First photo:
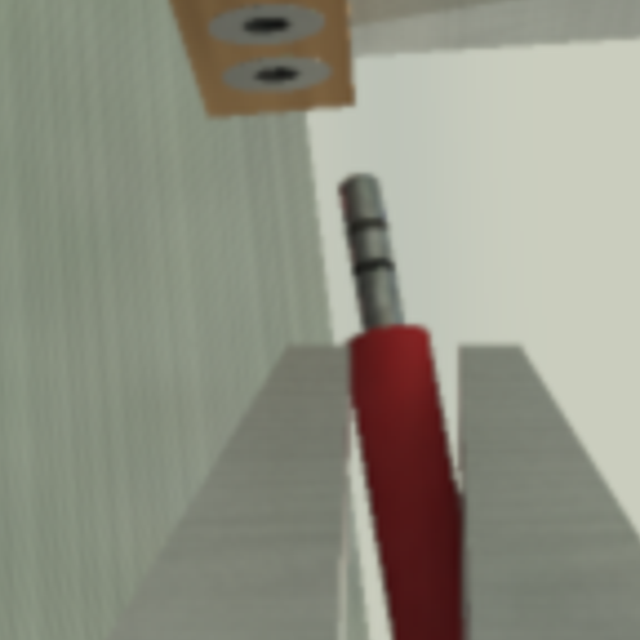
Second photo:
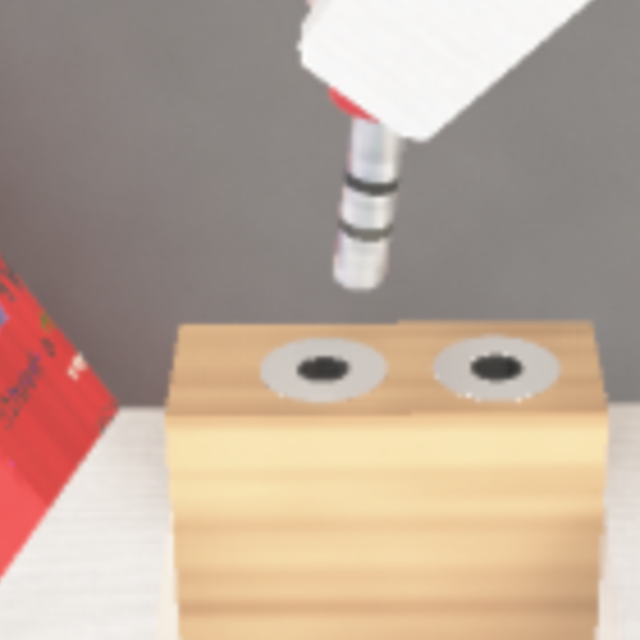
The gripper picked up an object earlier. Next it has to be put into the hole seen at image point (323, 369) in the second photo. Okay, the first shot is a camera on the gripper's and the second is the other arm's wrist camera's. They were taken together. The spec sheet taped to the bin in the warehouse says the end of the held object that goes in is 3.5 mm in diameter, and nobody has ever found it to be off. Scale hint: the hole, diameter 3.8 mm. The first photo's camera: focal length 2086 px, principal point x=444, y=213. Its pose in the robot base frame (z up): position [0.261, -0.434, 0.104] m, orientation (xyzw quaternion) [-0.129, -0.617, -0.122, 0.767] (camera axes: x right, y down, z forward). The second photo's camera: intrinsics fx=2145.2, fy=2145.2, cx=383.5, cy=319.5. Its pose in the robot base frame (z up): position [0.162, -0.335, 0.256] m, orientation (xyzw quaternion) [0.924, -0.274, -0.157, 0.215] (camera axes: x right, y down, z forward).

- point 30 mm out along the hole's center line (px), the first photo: x=302, y=429
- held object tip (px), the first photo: x=357, y=179
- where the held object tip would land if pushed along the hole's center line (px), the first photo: x=348, y=58
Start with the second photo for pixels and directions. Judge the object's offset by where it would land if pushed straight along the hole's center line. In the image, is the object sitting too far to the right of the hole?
Yes
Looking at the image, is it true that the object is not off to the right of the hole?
No
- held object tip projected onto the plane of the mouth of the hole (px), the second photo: x=359, y=412
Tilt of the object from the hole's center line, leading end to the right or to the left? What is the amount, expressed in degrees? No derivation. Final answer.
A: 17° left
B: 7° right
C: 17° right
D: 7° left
D
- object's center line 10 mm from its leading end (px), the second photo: x=376, y=151
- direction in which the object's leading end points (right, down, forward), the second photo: [-0.12, 0.83, 0.55]
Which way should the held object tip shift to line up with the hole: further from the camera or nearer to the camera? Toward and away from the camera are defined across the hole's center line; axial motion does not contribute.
further
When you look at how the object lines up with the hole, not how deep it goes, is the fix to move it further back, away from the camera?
Yes
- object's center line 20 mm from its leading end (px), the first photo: x=398, y=412
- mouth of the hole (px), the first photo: x=276, y=74
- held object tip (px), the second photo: x=357, y=280
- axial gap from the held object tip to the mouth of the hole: 10.4 mm
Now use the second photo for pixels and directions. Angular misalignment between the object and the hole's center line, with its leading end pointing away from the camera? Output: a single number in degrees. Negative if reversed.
+5
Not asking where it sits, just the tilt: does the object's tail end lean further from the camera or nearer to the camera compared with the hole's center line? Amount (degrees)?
5° nearer
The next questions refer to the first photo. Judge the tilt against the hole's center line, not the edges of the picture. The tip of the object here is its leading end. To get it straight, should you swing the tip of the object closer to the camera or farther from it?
closer
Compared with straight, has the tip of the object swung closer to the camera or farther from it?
farther
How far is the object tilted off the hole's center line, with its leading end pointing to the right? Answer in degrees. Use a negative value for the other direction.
-5
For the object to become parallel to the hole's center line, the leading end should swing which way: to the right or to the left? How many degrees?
5° right
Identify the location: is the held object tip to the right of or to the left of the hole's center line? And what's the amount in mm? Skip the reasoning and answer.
6.0 mm right
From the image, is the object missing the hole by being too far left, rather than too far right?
No
